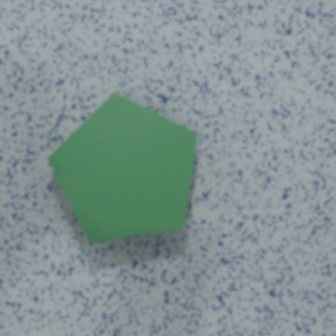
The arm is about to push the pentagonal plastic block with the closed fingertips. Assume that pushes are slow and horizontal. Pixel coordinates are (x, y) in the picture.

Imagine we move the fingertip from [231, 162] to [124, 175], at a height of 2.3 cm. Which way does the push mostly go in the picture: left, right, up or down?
left

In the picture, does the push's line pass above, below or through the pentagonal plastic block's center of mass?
Through it

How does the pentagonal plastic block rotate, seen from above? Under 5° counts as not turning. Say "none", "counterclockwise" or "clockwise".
none
